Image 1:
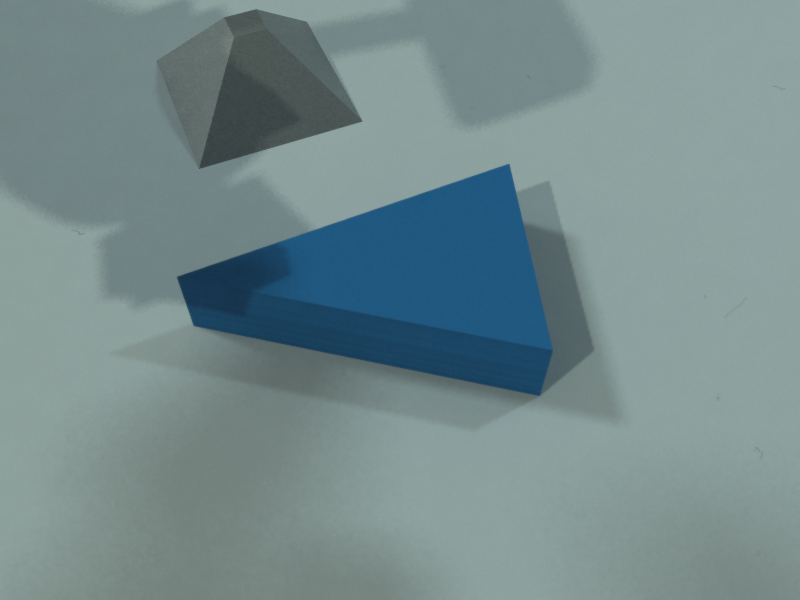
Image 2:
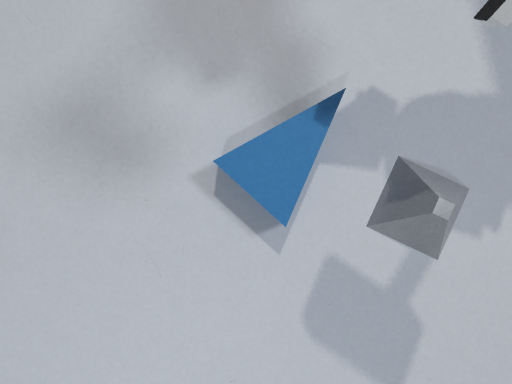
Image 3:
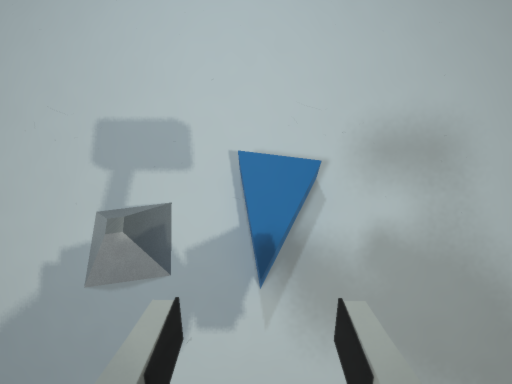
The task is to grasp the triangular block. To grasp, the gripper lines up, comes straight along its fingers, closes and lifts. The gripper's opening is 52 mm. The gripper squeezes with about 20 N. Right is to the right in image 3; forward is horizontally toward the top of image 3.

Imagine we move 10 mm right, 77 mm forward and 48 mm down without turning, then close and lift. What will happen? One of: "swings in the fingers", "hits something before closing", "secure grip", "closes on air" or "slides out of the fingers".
slides out of the fingers

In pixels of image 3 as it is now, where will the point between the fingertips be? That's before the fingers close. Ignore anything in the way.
(274, 194)

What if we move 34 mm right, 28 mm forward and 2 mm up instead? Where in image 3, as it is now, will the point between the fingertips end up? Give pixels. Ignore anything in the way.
(347, 237)

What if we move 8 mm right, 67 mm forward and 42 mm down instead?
(272, 204)

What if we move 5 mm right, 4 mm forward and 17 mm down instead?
(269, 314)

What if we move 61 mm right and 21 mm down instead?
(410, 326)

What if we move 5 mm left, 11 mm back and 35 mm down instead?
(246, 359)

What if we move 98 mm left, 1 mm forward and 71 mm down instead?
(80, 335)

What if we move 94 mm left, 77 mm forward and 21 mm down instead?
(82, 169)
